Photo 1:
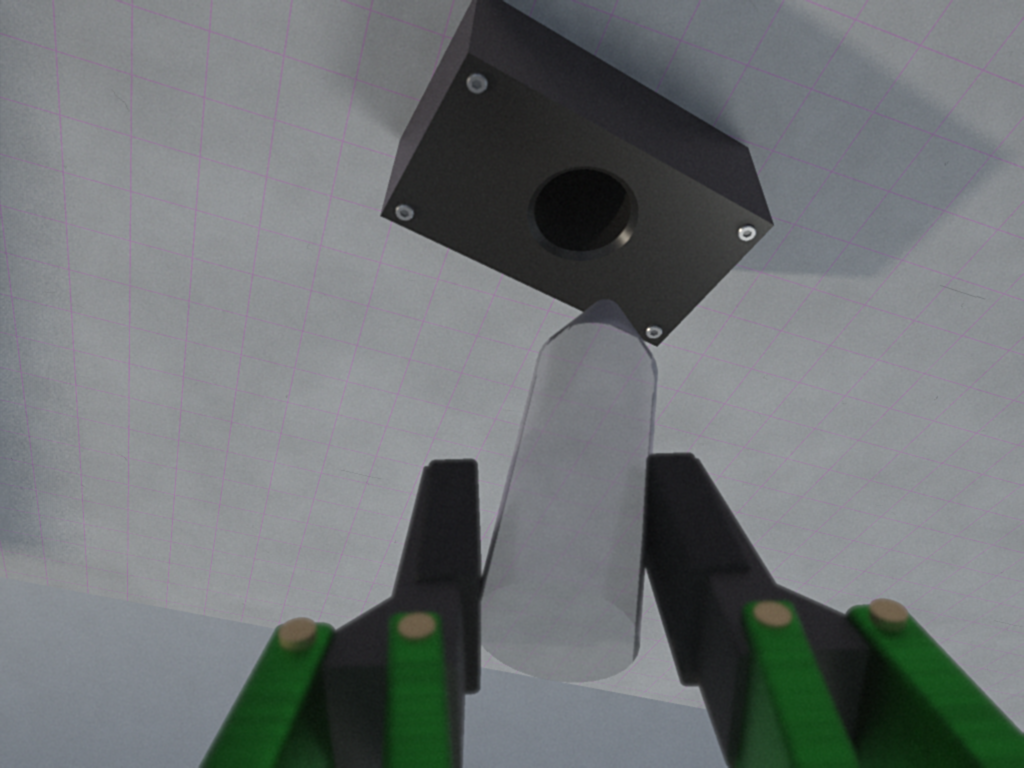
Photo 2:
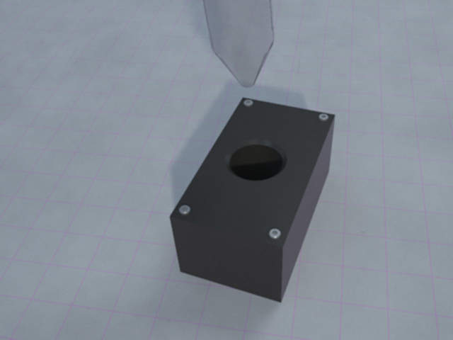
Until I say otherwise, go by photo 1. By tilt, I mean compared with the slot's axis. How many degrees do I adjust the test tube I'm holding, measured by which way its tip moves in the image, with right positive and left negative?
-7.6°

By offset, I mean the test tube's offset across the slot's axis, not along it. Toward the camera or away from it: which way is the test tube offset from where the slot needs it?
Toward

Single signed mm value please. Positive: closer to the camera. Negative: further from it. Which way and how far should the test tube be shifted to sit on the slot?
-1.8

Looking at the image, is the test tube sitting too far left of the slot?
No

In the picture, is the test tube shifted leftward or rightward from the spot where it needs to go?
It's shifted rightward.

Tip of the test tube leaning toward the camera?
No

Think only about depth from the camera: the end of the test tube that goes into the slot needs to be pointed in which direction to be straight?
Toward the camera

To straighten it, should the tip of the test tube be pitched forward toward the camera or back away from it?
The tip should be pitched forward toward the camera.
